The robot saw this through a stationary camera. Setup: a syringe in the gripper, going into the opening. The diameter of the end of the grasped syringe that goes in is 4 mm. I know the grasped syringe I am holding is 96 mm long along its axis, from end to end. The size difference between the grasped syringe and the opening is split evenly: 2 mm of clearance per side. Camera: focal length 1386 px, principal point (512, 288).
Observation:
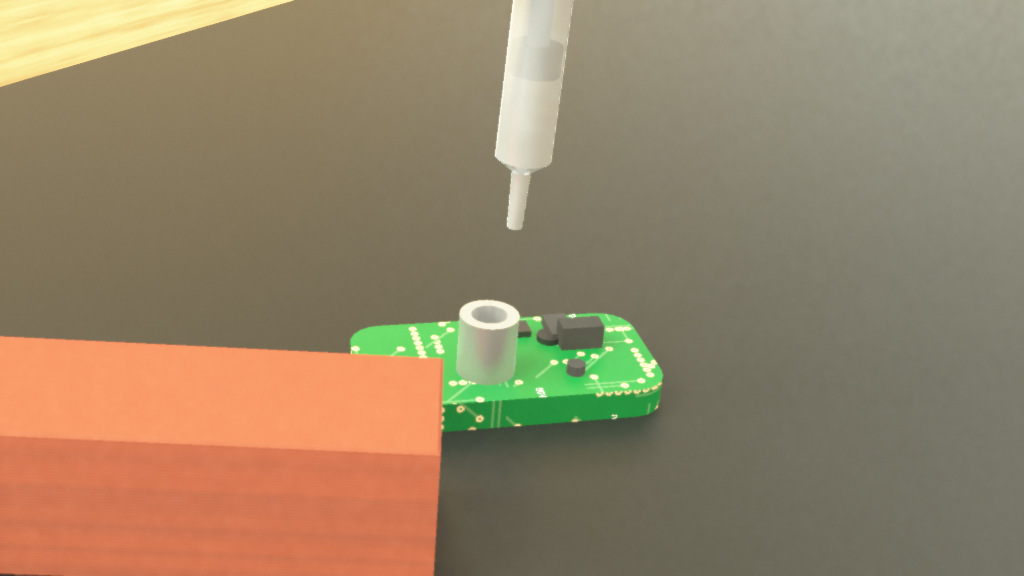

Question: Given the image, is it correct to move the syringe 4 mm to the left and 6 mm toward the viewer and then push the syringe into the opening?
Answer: Not yet. Swing the syringe's tail end 2.3° to the left, pivoting on its tip. Then make that move, and slide it straight in.

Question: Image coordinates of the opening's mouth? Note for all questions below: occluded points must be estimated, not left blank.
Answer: (489, 314)

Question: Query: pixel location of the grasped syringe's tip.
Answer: (514, 226)

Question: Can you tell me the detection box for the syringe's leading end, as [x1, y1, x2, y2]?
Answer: [506, 223, 521, 230]

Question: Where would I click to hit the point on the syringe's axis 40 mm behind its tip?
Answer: (537, 43)

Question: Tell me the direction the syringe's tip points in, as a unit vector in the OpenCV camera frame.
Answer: [-0.11, 0.89, 0.44]

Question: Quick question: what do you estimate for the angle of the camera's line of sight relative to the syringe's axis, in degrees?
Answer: 66.2°

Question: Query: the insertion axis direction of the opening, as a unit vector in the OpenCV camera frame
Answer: [-0.07, 0.88, 0.46]

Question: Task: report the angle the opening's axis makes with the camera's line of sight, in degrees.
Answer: 61.2°

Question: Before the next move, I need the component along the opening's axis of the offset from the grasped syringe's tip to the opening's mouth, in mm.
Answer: 18 mm

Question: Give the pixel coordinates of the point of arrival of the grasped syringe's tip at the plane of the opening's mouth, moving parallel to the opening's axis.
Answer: (508, 302)
